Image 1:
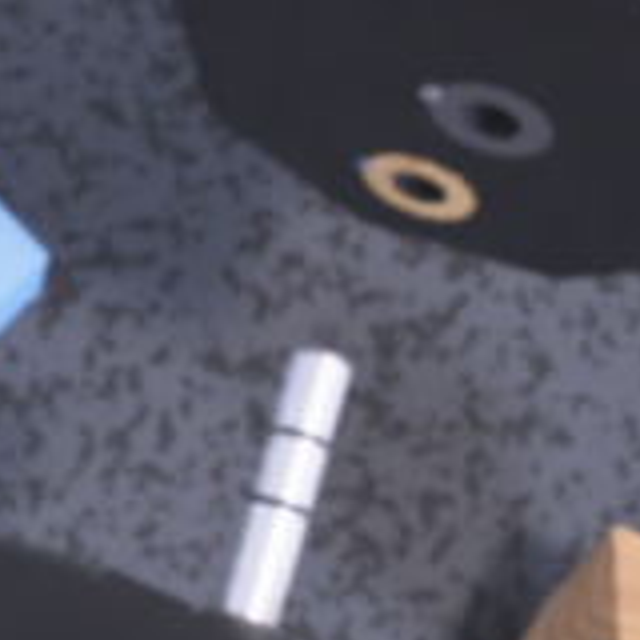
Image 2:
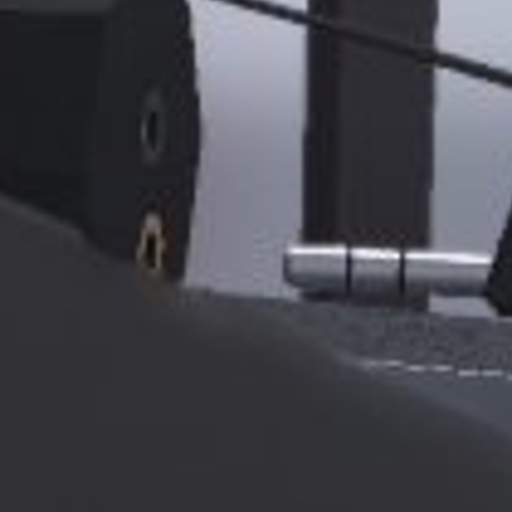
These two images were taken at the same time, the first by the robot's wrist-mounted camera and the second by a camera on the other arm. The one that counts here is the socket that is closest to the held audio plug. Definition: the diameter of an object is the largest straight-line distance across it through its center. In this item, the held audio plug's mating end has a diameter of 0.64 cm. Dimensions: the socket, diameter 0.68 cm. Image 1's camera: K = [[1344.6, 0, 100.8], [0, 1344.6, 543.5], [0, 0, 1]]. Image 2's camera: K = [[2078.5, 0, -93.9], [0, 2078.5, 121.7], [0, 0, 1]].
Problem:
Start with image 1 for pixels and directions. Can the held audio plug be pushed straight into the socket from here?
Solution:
Not yet. Tilt the held audio plug's rear end 7° left, pivoting on its tip. Move the held audio plug 2.4 mm right. Then guide it straight in.
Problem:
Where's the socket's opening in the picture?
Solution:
[418, 187]
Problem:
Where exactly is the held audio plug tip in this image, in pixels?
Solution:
[322, 355]
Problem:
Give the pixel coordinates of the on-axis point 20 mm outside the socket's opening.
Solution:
[347, 354]
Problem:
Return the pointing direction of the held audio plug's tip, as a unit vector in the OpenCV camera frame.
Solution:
[0.29, -0.95, 0.09]
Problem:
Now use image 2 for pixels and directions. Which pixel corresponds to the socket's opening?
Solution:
[150, 253]
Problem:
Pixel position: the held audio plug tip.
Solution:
[284, 266]
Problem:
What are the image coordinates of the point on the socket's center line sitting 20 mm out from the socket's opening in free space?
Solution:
[280, 262]
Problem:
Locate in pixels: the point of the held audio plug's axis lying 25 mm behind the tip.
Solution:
[460, 275]
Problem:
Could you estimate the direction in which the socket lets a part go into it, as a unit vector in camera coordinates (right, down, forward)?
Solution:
[-0.92, -0.04, 0.39]
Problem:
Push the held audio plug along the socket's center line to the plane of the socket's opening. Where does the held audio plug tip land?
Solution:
[146, 256]
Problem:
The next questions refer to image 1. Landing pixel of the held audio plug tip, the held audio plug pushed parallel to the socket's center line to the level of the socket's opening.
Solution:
[398, 178]
